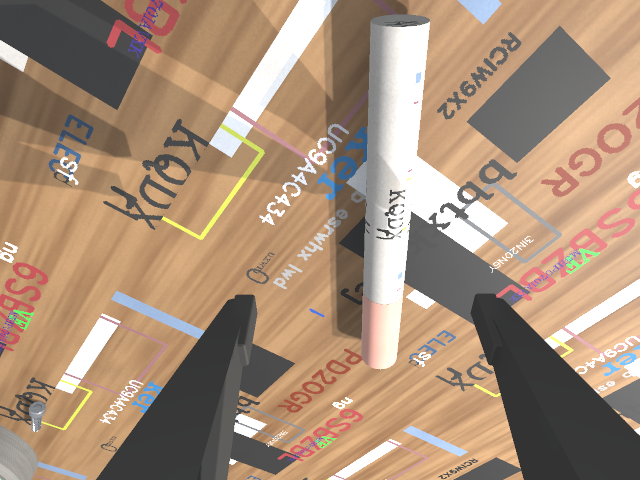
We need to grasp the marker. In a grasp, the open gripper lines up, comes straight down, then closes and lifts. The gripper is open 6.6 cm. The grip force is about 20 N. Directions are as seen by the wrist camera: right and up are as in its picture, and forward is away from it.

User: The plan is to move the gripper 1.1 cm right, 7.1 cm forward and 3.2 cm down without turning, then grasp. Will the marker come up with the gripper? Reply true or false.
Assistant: true

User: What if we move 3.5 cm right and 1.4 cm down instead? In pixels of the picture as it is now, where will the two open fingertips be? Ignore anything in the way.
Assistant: (370, 350) and (587, 350)
